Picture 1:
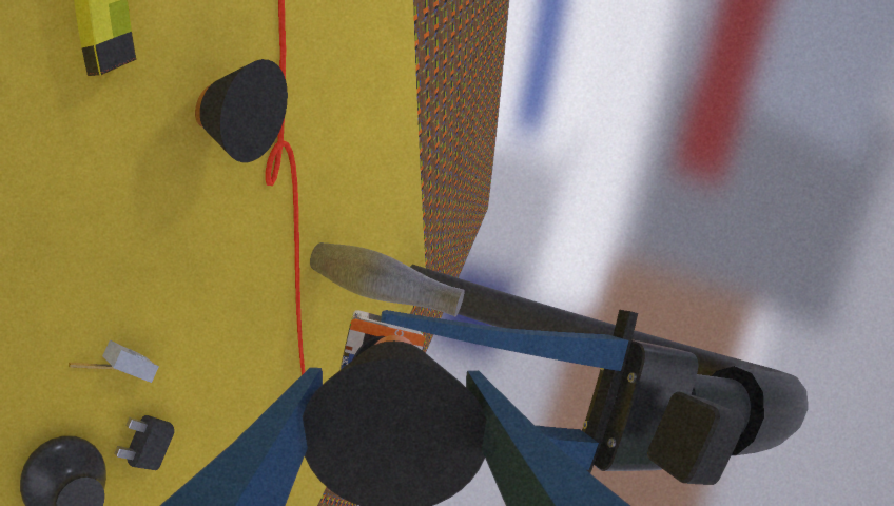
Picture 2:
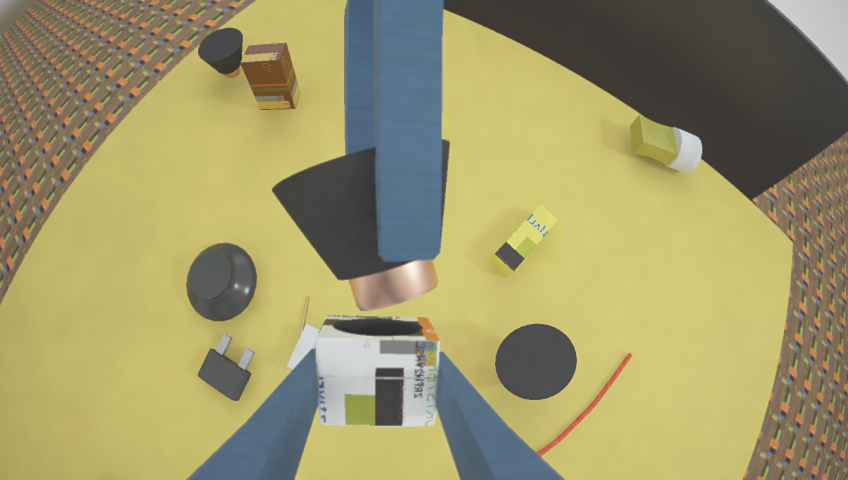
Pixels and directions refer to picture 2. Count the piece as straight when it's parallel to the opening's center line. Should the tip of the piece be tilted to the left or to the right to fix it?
The tip should be tilted to the left.

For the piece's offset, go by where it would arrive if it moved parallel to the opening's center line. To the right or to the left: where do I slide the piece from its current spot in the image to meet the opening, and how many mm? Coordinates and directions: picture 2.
To the left, 6.6 mm

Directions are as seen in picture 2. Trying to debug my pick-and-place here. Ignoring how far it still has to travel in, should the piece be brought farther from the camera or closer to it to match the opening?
Farther
